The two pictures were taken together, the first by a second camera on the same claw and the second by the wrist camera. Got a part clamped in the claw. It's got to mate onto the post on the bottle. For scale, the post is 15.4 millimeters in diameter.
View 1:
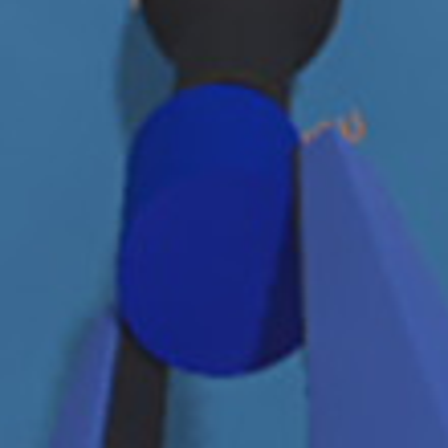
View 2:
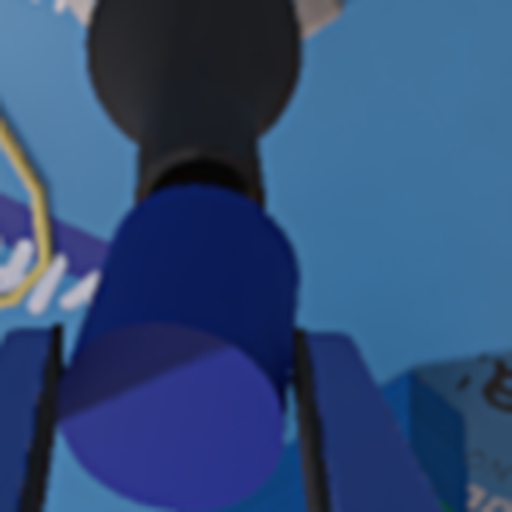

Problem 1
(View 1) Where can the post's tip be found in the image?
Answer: (228, 130)

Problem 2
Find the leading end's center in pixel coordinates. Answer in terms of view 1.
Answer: (216, 172)

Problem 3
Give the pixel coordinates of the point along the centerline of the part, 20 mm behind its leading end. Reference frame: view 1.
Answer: (224, 261)

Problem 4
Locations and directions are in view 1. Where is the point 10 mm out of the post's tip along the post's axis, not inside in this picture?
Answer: (225, 176)

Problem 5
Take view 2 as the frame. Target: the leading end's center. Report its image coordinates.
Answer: (203, 269)

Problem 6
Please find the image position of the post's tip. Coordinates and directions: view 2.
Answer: (200, 206)

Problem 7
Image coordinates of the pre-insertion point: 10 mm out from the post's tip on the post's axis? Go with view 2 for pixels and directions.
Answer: (202, 256)

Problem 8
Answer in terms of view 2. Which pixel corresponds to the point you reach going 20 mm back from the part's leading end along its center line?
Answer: (173, 401)

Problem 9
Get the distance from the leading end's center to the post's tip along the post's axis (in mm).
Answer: 10.5 mm

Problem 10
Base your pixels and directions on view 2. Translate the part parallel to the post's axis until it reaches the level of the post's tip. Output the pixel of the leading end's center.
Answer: (201, 216)

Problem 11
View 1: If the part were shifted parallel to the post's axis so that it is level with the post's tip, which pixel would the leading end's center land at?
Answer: (220, 124)

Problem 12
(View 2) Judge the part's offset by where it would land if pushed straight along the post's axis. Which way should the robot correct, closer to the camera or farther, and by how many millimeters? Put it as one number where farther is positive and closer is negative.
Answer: -1.3 mm

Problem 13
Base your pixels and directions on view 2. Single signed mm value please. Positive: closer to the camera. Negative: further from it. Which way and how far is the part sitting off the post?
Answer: -1.3

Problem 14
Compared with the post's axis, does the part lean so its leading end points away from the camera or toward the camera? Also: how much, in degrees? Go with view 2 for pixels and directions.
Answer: toward, 2 deg

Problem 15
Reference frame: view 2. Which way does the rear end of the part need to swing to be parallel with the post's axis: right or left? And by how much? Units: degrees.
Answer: right, 9 deg

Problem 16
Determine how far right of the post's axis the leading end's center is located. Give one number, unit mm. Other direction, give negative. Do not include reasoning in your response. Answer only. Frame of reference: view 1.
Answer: -1.0

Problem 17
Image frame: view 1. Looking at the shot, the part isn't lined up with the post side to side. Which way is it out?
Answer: Left
